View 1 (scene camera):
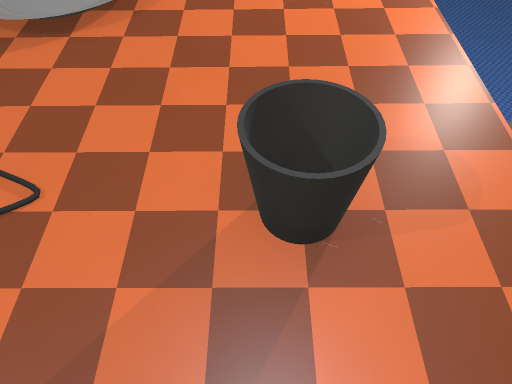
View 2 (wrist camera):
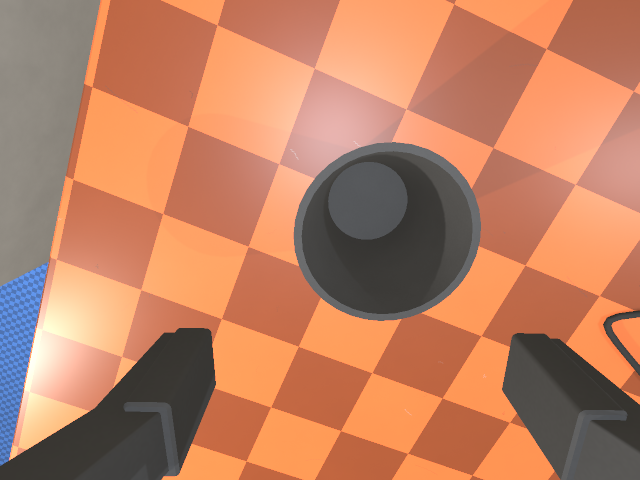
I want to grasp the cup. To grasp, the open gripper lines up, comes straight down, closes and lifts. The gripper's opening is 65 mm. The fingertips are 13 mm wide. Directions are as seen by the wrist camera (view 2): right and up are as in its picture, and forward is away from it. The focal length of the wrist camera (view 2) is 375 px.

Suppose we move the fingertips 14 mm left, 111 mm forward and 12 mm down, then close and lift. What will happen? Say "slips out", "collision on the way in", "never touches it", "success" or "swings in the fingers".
never touches it

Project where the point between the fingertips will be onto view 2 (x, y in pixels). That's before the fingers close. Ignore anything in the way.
(309, 314)

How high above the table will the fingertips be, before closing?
56 mm

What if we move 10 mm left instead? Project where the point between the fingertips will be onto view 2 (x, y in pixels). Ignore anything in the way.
(314, 360)

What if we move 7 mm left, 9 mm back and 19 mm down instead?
(329, 470)

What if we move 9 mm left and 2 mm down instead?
(319, 369)
